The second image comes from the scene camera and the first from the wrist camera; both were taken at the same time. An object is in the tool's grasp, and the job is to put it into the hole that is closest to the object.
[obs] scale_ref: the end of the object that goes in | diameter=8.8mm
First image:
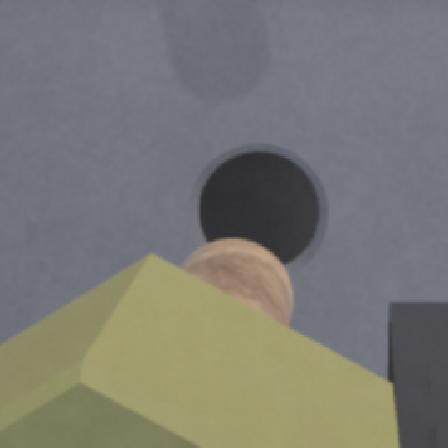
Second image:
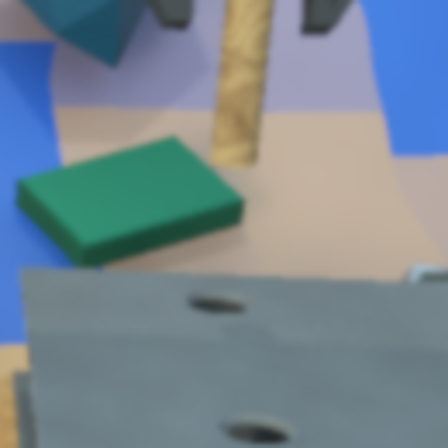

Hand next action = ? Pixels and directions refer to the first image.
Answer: It's lined up and straight, so guide it straight in.
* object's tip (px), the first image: [232, 299]
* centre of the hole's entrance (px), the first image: [258, 213]
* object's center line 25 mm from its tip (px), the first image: [192, 419]
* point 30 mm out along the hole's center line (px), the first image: [230, 296]
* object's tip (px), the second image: [233, 161]
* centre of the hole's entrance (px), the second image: [218, 302]
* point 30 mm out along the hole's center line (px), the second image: [234, 149]
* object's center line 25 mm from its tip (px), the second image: [247, 28]
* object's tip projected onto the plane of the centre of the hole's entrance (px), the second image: [218, 300]
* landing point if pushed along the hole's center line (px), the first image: [257, 222]
